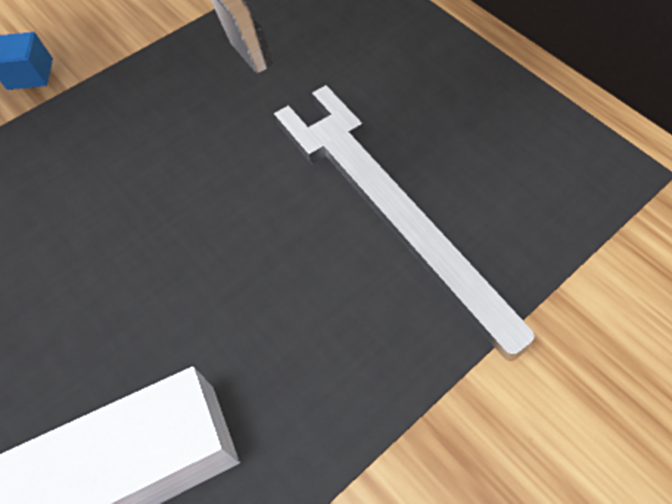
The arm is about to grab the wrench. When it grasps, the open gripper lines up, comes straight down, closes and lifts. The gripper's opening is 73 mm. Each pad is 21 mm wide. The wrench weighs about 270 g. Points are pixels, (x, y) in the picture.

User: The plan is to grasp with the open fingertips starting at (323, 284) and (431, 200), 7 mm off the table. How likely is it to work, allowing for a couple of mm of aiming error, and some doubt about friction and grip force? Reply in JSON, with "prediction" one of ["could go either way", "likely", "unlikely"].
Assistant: {"prediction": "could go either way"}
